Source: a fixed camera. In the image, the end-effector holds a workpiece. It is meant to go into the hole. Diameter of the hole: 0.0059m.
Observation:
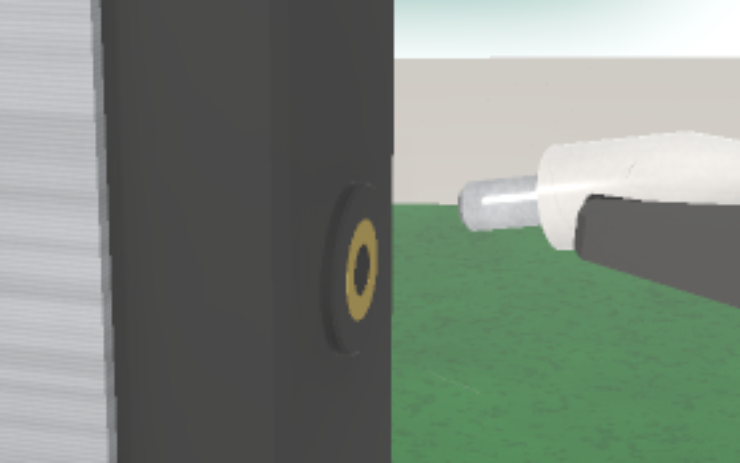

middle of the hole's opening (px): (361, 269)
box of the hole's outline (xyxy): [353, 243, 369, 296]
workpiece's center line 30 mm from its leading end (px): (728, 182)
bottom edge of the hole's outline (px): (359, 296)
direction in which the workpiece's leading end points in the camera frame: [-0.86, 0.04, 0.52]
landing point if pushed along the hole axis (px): (371, 199)
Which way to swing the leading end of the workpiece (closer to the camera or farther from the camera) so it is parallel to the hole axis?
closer
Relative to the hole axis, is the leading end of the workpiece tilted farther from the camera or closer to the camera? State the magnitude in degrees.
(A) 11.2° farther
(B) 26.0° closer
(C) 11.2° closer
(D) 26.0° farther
A
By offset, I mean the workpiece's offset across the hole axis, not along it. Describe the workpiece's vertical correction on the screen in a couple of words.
Move it down
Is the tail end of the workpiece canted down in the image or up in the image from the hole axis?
up
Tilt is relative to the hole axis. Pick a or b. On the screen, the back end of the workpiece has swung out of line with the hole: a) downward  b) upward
b
